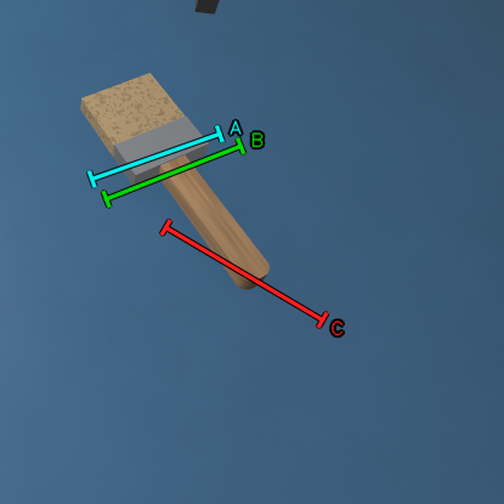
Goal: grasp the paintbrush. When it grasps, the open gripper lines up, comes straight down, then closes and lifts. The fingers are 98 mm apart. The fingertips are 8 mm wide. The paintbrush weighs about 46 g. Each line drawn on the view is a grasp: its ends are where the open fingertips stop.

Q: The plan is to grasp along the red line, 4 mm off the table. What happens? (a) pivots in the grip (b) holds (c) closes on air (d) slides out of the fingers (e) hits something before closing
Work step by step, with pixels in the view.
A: Open fingertips: [165, 227] and [322, 320]
Way in: clear.
The fingers overlap it by 8 mm from their tips.
They meet a corner or a slope.
That's too steep for friction to hold.
Answer: d
